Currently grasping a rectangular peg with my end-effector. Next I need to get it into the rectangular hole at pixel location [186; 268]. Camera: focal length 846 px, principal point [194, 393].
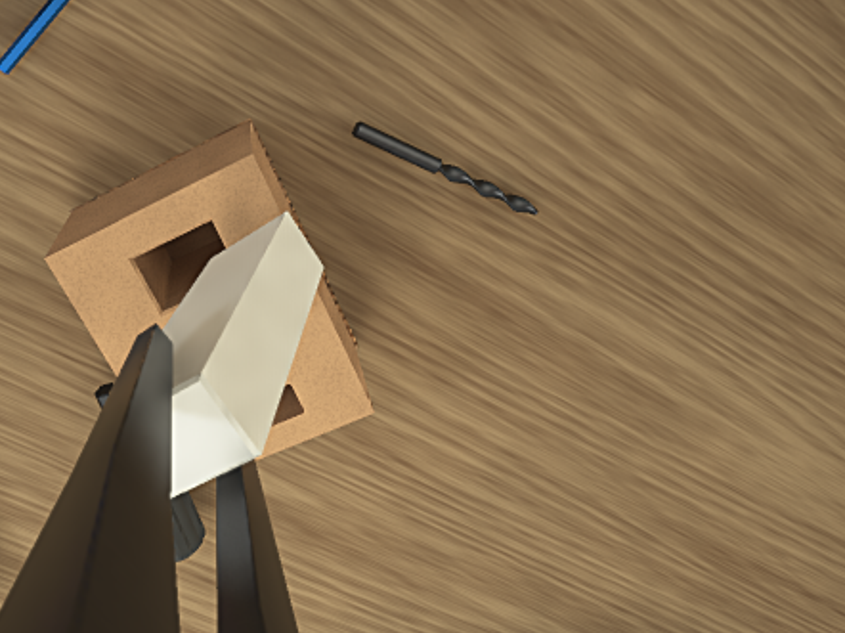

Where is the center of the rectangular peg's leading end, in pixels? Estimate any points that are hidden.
[267, 261]
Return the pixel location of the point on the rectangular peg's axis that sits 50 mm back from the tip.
[230, 333]
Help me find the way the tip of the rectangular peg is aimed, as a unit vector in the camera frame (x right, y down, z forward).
[0.24, -0.47, 0.85]
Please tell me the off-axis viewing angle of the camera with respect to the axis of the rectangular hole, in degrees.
20°
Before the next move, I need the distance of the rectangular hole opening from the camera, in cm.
25.6 cm
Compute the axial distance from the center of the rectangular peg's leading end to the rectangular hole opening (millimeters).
11.0 mm
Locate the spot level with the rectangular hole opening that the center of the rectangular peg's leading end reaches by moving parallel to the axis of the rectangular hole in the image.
[266, 249]
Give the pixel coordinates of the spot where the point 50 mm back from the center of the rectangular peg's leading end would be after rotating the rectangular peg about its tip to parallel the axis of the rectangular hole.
[274, 334]
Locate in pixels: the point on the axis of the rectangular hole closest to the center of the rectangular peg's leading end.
[184, 281]
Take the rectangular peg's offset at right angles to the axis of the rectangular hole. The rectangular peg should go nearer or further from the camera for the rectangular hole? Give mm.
Further, 6.5 mm.
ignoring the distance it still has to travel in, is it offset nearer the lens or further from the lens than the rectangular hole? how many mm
nearer the lens, 6.5 mm
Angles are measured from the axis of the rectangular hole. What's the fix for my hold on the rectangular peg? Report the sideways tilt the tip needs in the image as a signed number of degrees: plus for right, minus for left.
-12°
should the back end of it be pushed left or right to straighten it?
right
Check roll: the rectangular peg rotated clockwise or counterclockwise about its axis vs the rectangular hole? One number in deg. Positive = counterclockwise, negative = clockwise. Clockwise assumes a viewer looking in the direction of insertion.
9
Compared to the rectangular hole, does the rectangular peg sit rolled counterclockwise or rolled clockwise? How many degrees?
Counterclockwise, 9°
